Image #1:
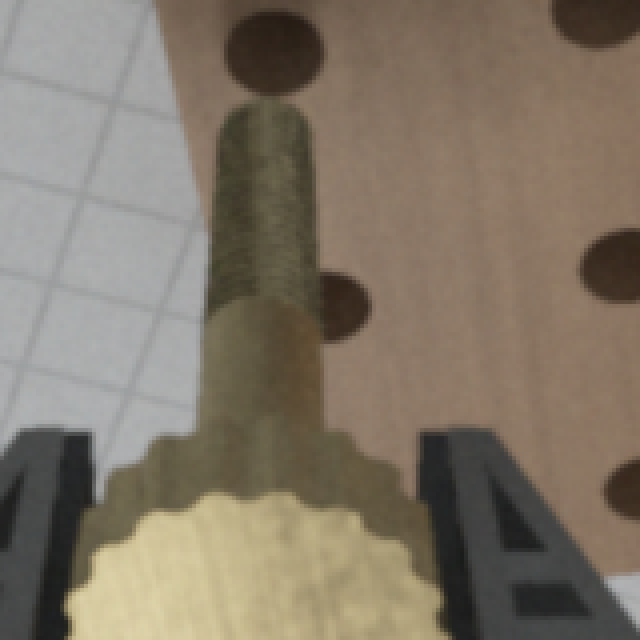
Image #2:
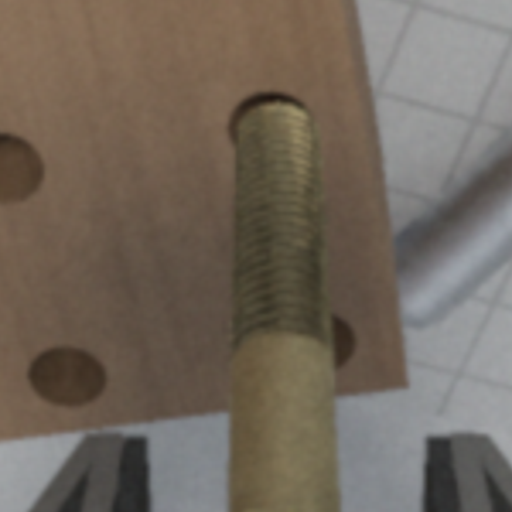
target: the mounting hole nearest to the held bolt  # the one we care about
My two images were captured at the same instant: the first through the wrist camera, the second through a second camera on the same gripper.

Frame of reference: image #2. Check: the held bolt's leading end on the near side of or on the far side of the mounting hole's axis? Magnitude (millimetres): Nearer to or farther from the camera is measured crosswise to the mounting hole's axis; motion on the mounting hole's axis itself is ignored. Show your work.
Image #2: tip at (278, 135), mounting hole at (271, 128)
Image #1: tip at (265, 138), mounting hole at (274, 53)
Let g be the gap along the axis, d the offset away from image #2's camera, and s the offset to the right in image #2
s ≈ 1.0 mm
In image #2 it looks 0.9 mm out along the axis: 0.54 g + 0.84 d = 0.9
In image #1 it looks 10.1 mm out along the axis: 0.53 g - 0.85 d - 0.03 s = 10.1
Solving: g = 10.3 mm, d = -5.5 mm
Answer: near side, 5.5 mm
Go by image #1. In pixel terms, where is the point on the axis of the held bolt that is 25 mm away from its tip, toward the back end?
(263, 252)
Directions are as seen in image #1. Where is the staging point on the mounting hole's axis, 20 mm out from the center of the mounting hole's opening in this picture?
(276, 147)
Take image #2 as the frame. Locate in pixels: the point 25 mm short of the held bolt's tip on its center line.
(280, 264)
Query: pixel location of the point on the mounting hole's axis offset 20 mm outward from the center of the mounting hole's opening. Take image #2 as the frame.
(269, 209)
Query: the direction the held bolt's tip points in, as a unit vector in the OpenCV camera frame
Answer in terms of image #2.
[-0.02, -0.53, 0.85]
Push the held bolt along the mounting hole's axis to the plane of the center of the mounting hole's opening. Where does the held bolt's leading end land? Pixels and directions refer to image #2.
(278, 96)
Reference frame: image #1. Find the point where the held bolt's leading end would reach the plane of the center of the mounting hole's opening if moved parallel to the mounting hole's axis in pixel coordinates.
(265, 91)
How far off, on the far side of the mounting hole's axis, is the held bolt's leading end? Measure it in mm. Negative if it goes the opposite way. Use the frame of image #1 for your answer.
5.5
